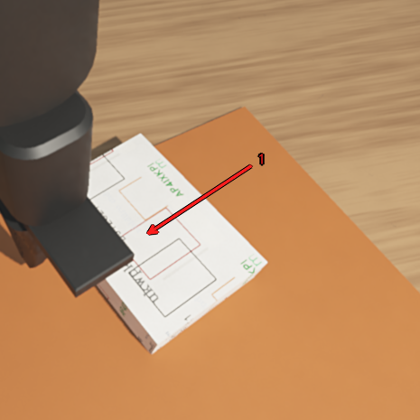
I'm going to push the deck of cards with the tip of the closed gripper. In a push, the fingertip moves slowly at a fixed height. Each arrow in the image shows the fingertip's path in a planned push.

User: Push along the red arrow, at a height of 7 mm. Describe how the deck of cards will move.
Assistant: It slides along with almost no turn.
